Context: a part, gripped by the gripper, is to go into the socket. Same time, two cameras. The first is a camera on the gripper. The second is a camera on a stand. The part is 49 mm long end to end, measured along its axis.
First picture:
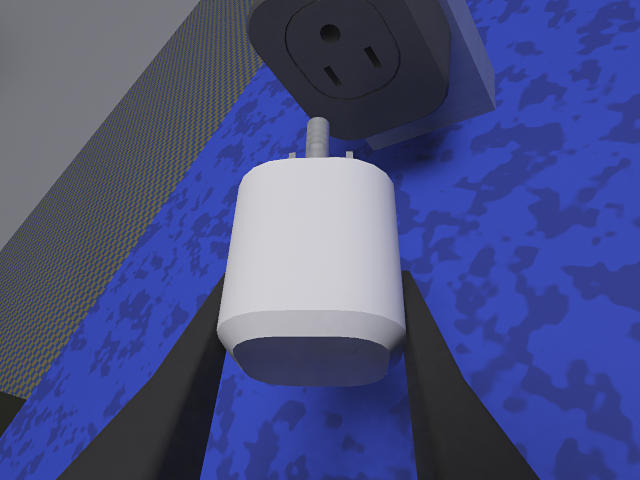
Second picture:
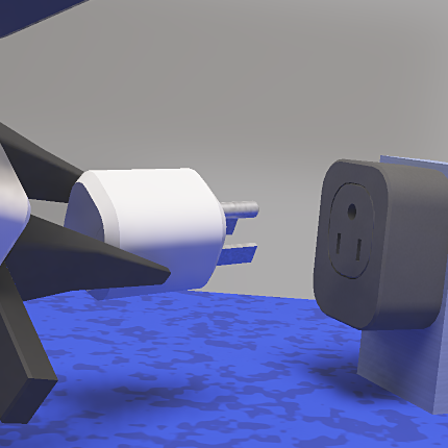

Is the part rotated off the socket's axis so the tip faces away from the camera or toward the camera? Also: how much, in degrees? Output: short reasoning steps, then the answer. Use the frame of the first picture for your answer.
Tip at (320, 144)
30 mm back along its center line: (316, 262)
If it were straight, that would be at (291, 260)
The difference has a component of 2.6 px toward the camera
At about 2.66 px/mm, that's 2.6 / 2.66 = 1.0 mm
Its rear end leans asin(1.0 / 30) = 2° that way, so its tip points away from the camera
Final answer: away, 2 degrees

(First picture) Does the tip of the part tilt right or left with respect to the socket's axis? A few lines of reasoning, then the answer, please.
Tip at (320, 144)
30 mm back along its center line: (316, 262)
If it were straight, that would be at (291, 260)
The difference has a component of 24.7 px right
At about 5.43 px/mm, that's 24.7 / 5.43 = 4.5 mm
Its rear end leans asin(4.5 / 30) = 9° that way, so its tip points left
Final answer: left

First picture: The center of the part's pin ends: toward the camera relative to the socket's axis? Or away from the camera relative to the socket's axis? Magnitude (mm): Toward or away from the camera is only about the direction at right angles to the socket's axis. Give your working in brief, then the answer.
The first picture: tip at (320, 144), socket at (342, 52)
The second picture: tip at (249, 224), socket at (349, 230)
Let g be the gap along the axis, d the offset away from the first picture's camera, and s the offset to the right in the first picture
s ≈ 0.2 mm
In the first picture it looks 19.3 mm out along the axis: 0.58 g + 0.81 d = 19.3
In the second picture it looks 29.2 mm out along the axis: 0.86 g + 0.4 d - 0.32 s = 29.2
Solving: g = 34.4 mm, d = -0.8 mm
Final answer: toward, 0.8 mm

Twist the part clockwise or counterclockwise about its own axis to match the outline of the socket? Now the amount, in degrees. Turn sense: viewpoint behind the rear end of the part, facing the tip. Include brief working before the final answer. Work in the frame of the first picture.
Across its tip, its midline runs from (288, 145) to (352, 143)
Matched to the socket, that would run from (294, 156) to (347, 131)
So it's rolled about 31° clockwise
Final answer: counterclockwise, 31 degrees
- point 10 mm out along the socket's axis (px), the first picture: (336, 76)
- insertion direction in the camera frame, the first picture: [0.18, -0.83, 0.53]
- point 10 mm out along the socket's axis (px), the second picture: (321, 229)
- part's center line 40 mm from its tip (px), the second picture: (117, 234)
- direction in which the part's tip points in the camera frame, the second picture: [0.76, -0.09, 0.65]
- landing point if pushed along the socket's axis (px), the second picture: (351, 229)
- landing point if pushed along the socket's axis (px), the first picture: (343, 49)
